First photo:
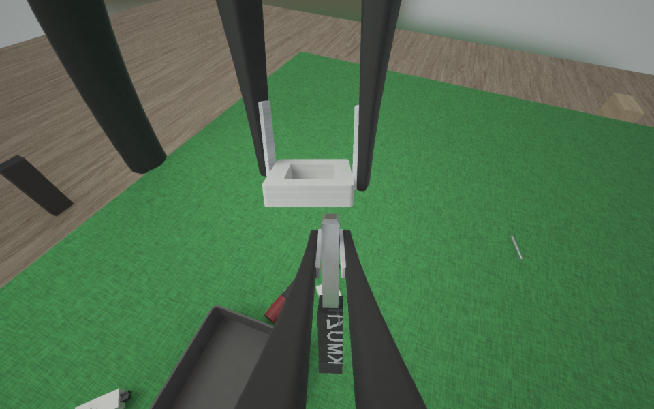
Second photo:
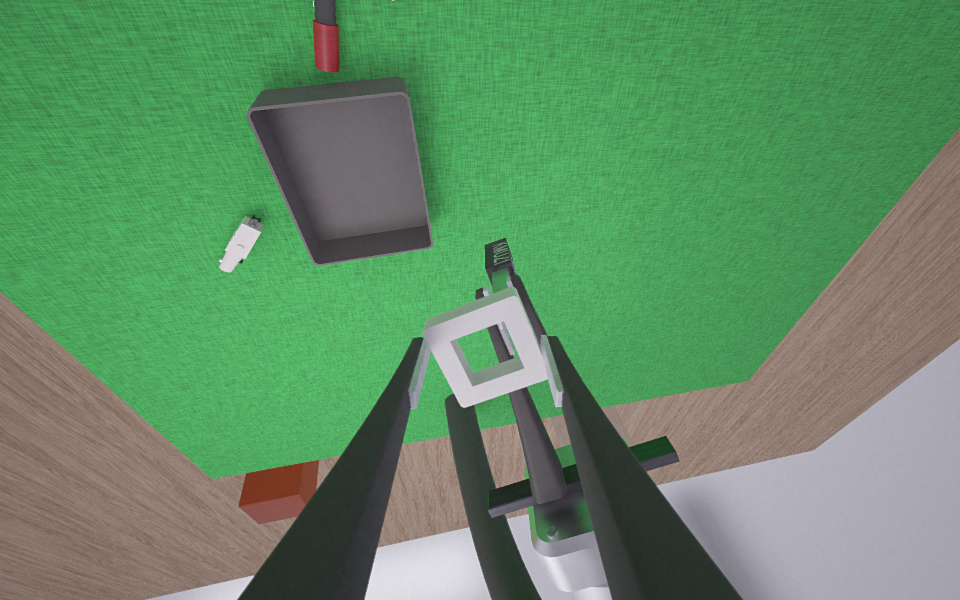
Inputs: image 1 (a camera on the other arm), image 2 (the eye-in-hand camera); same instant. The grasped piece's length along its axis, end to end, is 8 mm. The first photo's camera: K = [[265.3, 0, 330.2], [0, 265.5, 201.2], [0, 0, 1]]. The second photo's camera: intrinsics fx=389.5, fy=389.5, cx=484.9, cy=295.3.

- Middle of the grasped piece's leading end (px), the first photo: (311, 190)
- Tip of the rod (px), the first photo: (330, 216)
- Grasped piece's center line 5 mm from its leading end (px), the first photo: (311, 178)
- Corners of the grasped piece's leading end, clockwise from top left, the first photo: (279, 176), (348, 176), (353, 207), (263, 207)
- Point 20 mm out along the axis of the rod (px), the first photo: (330, 171)
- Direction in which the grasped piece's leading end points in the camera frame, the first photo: [0.00, 0.90, 0.43]
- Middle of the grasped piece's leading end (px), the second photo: (487, 342)
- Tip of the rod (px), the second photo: (507, 320)
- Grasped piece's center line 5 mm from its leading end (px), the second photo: (487, 349)
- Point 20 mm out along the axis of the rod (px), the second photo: (510, 347)
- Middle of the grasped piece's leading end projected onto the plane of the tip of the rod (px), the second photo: (487, 326)
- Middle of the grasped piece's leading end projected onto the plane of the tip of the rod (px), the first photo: (312, 215)
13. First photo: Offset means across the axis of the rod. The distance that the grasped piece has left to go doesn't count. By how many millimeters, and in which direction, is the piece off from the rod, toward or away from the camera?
0.9 mm away from the camera
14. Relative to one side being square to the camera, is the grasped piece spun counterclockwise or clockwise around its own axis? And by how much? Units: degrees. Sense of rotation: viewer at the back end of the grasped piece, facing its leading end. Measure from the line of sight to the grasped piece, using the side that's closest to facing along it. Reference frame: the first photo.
5 degrees clockwise
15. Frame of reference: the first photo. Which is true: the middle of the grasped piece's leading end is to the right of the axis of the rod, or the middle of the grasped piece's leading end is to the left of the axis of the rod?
Left
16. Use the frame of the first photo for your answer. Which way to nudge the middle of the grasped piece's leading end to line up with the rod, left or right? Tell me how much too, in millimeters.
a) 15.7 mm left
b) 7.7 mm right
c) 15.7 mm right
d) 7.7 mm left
b
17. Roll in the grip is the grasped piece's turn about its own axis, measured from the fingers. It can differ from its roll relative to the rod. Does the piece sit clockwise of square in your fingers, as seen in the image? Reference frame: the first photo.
No
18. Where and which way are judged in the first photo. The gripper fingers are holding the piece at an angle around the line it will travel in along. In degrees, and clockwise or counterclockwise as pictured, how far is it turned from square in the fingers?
22 degrees, counterclockwise
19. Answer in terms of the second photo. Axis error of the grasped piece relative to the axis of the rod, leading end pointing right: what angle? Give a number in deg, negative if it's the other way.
0
